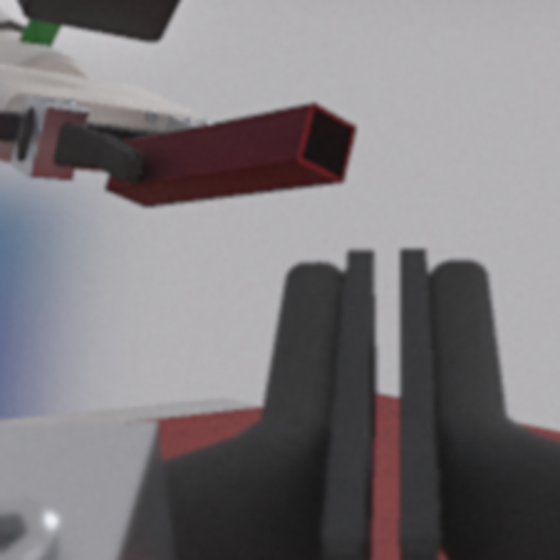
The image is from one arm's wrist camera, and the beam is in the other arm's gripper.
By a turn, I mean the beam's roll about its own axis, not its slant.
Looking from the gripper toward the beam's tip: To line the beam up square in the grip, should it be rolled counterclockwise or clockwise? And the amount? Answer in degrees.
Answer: clockwise, 16°

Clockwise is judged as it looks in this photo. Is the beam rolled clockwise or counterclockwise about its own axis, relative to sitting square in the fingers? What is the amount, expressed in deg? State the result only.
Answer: clockwise, 16°

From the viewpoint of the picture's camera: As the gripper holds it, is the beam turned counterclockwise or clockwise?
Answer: clockwise
